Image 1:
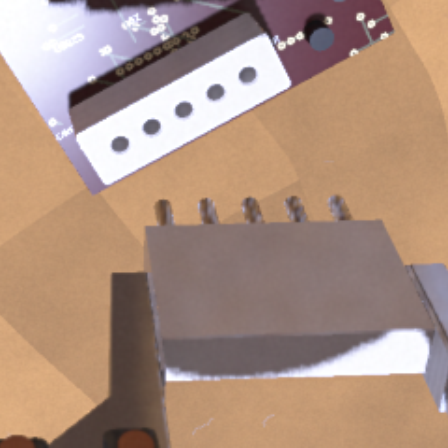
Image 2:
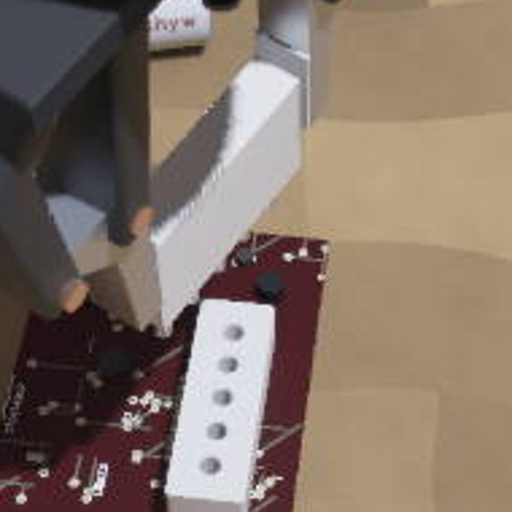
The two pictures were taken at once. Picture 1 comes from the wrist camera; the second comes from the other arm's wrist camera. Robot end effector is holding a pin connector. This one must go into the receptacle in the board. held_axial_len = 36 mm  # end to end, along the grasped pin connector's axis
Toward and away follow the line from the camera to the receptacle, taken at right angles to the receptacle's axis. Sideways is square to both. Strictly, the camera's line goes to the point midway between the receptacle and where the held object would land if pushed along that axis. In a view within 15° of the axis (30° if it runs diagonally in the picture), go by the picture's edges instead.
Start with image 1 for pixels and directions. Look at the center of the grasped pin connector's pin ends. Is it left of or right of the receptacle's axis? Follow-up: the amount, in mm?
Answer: Right, 2.8 mm
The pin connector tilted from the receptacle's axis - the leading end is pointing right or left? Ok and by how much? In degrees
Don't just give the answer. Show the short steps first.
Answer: Leading end at [249, 204]
30 mm back along its center line: [286, 324]
If it were straight, that would be at [309, 314]
The difference has a component of 24.9 px left
At about 6.43 px/mm, that's 24.9 / 6.43 = 3.9 mm
Its rear end leans asin(3.9 / 30) = 7° that way, so its leading end points right
Answer: Right, 7 degrees
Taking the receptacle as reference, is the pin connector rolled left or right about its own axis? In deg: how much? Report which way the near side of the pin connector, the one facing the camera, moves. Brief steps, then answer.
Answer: Across its leading end, its midline runs from [154, 206] to [343, 201]
Matched to the receptacle, that would run from [163, 240] to [338, 165]
So it's rolled about 27° right
Answer: Right, 27 degrees
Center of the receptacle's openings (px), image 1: [184, 110]
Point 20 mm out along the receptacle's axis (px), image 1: [209, 158]
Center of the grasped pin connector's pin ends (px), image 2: [216, 265]
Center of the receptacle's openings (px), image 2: [222, 396]
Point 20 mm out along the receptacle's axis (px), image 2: [219, 337]
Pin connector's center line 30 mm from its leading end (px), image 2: [207, 172]
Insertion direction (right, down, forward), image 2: [-0.05, 0.58, 0.81]
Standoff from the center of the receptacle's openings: 38.7 mm
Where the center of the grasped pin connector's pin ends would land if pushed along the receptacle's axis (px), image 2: [221, 384]
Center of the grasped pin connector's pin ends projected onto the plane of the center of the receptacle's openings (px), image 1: [194, 103]
